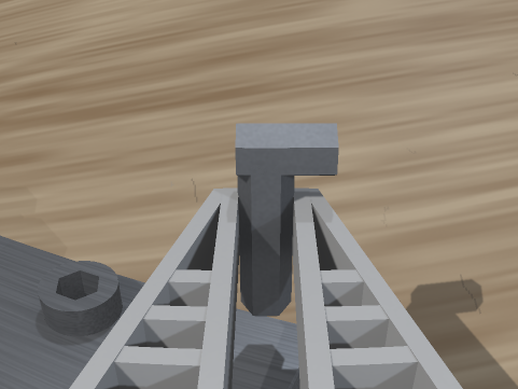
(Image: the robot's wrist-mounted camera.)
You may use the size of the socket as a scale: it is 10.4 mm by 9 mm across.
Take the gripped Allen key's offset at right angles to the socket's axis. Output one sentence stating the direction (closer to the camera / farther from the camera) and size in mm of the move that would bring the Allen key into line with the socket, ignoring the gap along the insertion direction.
Move it 16.6 mm farther from the camera.
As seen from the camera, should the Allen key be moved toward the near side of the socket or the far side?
far
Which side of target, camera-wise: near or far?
Near.
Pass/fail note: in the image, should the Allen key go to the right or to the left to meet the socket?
To the left
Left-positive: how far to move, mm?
37.3 mm
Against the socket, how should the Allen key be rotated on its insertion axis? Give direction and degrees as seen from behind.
Clockwise 21.5°
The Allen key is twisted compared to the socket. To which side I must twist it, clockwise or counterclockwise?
Clockwise
